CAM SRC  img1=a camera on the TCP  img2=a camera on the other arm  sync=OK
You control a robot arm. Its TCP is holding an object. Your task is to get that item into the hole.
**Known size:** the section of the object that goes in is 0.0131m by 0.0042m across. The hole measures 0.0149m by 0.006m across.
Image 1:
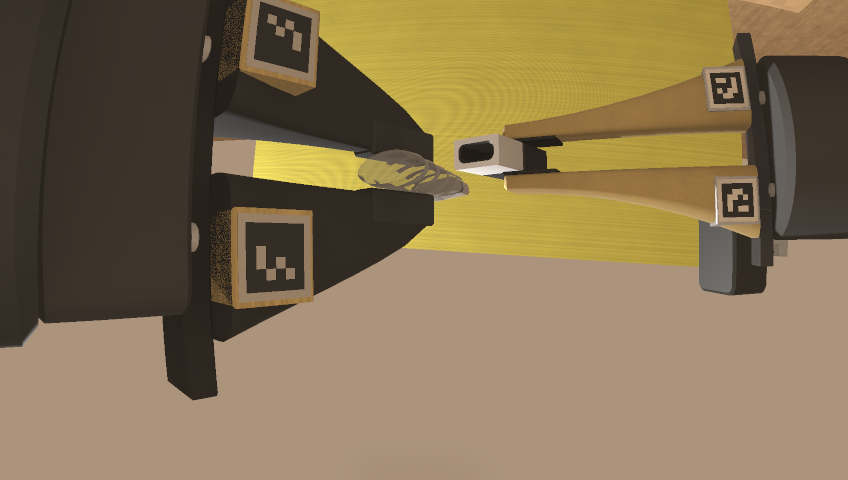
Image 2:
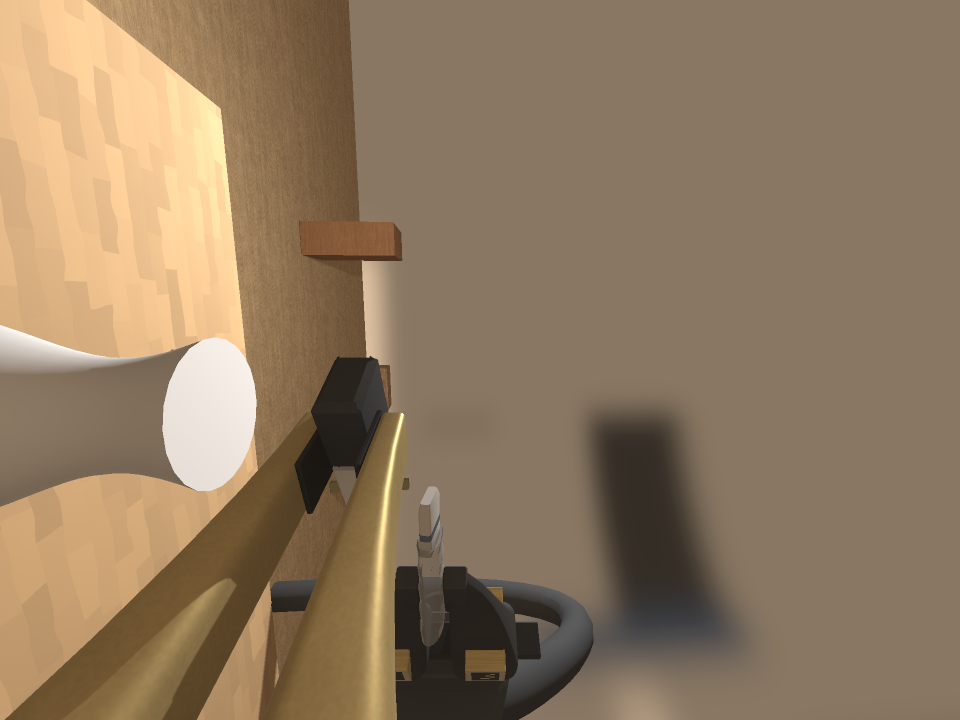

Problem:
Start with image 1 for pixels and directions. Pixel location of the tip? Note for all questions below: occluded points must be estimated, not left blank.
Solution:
(453, 193)
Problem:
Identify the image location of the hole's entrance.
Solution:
(475, 152)
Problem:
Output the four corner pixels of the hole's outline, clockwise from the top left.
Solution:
(459, 147), (491, 141), (492, 157), (460, 162)
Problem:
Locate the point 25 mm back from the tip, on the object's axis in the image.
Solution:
(431, 184)
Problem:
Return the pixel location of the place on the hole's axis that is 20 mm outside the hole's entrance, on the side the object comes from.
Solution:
(442, 143)
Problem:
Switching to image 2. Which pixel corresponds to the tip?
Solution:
(428, 495)
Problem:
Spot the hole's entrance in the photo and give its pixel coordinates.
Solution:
(373, 477)
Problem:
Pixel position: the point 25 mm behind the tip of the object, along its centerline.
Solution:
(430, 554)
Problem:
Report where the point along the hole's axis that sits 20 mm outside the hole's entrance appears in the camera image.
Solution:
(382, 511)
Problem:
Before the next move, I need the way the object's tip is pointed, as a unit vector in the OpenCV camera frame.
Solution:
[0.01, -0.96, -0.28]
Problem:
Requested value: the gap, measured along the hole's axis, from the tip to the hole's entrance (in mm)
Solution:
12
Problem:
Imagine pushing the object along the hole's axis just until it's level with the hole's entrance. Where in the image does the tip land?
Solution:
(426, 473)
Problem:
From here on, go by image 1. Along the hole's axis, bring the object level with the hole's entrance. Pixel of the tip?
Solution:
(473, 195)
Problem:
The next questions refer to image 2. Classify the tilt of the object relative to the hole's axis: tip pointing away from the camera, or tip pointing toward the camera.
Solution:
away
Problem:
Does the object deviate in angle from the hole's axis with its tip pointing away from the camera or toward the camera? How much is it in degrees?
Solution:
21° away
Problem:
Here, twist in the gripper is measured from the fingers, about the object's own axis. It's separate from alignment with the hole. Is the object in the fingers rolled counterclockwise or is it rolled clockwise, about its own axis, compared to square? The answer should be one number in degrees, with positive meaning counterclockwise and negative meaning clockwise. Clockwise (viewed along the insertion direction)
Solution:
10
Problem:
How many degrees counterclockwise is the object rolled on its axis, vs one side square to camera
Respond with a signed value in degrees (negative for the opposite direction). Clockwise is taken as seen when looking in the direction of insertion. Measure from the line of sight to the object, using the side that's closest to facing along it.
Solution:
18
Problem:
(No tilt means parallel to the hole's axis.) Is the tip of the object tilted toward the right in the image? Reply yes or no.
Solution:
yes
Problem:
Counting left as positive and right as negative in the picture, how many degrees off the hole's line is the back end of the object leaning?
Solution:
7°
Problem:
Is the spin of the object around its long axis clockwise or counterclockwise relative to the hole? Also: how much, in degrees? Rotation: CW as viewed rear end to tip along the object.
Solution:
10° counterclockwise
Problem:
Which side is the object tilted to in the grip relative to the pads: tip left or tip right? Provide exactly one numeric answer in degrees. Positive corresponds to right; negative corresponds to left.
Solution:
0
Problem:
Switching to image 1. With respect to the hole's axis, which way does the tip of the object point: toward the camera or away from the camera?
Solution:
away
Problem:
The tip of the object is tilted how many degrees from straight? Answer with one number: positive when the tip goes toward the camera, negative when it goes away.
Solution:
-21°
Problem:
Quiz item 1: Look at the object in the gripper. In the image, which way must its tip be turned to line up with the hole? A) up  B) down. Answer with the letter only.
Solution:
A
